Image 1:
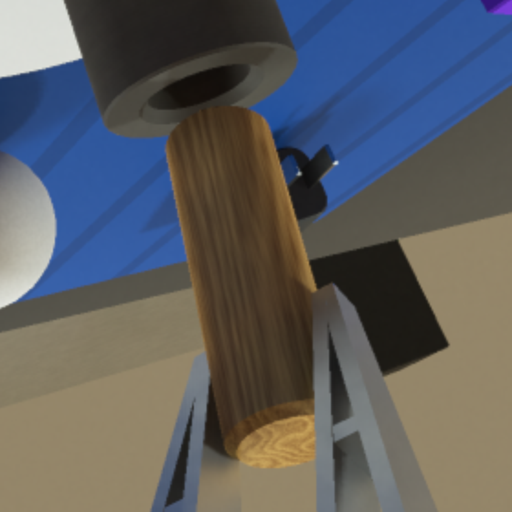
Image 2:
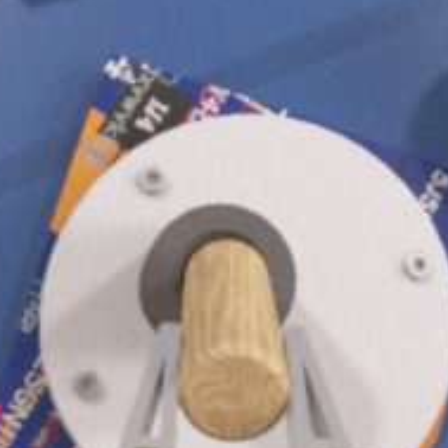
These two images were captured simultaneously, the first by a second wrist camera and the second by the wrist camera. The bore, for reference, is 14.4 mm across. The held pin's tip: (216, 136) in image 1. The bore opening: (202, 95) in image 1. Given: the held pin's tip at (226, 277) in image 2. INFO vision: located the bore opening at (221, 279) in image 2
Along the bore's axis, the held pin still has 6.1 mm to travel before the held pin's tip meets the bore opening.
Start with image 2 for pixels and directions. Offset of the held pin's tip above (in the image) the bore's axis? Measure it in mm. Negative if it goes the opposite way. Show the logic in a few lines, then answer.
Tip at (226, 277), bore at (221, 279)
Gap along the axis ≈ 6.1 mm
Pushed straight in, it lands at (221, 280)
Its miss has a component of 0.7 px down in the image
Scale that way ≈ 5.75 px/mm
Offset = 0.7 / 5.75 = 0.1 mm
=> -0.1
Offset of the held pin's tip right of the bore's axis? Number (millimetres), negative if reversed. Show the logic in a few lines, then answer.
Tip at (226, 277), bore at (221, 279)
Gap along the axis ≈ 6.1 mm
Pushed straight in, it lands at (221, 280)
Its miss has a component of 0.1 px left
Scale that way ≈ 5.73 px/mm
Offset = 0.1 / 5.73 = 0.0 mm
=> 0.0
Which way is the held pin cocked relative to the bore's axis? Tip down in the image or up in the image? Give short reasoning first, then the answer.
Tip at (226, 277)
30 mm back along its center line: (231, 353)
If it were straight, that would be at (256, 262)
The difference has a component of 89.9 px down in the image
At about 7.45 px/mm, that's 89.9 / 7.45 = 12.1 mm
Its back end leans asin(12.1 / 30) = 24° that way, so its tip points up in the image
=> Up
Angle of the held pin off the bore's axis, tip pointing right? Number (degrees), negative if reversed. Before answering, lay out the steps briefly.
Tip at (226, 277)
30 mm back along its center line: (231, 353)
If it were straight, that would be at (256, 262)
The difference has a component of 22.0 px left
At about 7.39 px/mm, that's 22.0 / 7.39 = 3.0 mm
Its back end leans asin(3.0 / 30) = 6° that way, so its tip points right
=> 6
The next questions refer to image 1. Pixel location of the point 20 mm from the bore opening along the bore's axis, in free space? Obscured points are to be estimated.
(252, 236)
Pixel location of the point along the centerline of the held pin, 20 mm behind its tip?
(247, 262)
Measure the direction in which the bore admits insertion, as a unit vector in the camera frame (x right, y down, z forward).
[-0.32, -0.91, 0.27]
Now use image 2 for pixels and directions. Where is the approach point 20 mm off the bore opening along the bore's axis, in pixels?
(238, 270)
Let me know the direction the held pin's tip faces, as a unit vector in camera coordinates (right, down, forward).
[0.02, -0.25, 0.97]
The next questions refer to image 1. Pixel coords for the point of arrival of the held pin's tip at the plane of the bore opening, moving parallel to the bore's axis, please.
(202, 95)
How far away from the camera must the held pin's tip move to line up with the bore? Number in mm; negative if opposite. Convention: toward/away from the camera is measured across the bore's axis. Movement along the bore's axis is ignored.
0.1
